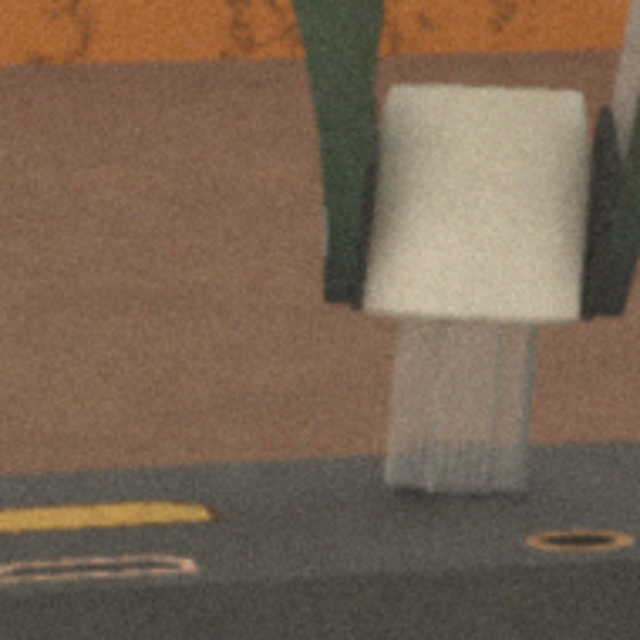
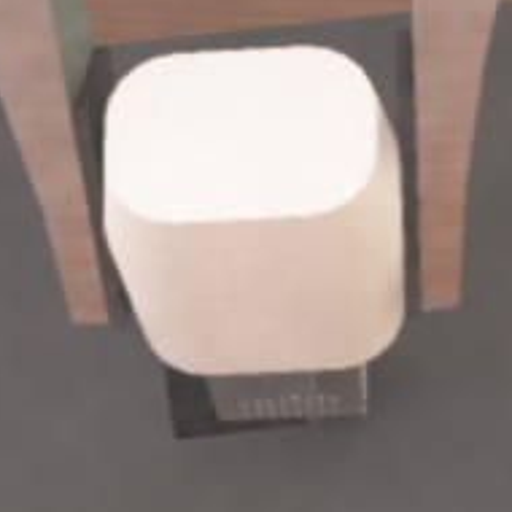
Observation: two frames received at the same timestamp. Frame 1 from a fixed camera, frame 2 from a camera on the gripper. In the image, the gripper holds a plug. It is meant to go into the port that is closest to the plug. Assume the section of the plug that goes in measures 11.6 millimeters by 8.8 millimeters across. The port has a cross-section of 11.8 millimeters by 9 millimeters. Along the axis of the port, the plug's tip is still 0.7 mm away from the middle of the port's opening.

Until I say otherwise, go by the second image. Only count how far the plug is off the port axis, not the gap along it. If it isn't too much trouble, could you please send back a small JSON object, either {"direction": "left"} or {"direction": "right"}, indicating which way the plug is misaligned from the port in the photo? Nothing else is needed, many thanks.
{"direction": "right"}
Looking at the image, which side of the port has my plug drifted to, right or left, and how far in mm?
Right, 4 mm
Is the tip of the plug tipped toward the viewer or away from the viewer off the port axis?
away
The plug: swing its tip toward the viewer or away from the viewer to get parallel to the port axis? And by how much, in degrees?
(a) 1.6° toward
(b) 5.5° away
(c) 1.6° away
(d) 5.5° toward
a
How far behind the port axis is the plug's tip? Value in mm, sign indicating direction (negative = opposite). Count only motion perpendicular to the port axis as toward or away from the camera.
1
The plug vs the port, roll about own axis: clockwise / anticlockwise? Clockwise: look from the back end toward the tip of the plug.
clockwise
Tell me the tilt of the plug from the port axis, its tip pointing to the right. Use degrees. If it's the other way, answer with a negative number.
5.3
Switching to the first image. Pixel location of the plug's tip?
[453, 488]
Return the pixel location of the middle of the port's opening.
[498, 493]
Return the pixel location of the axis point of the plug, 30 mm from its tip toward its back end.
[481, 143]
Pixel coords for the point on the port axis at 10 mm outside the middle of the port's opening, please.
[498, 380]
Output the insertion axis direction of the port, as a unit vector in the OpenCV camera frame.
[0.05, 0.98, 0.21]
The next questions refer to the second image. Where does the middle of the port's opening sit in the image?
[241, 392]
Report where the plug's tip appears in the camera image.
[292, 380]
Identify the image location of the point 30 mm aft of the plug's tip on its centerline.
[248, 174]
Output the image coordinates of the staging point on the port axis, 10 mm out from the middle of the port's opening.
[238, 332]
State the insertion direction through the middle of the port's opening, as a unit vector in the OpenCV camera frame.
[-0.02, 0.29, 0.96]
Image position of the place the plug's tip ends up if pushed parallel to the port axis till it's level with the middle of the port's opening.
[292, 384]
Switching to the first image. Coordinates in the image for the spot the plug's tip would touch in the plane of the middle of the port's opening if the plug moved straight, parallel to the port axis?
[453, 495]
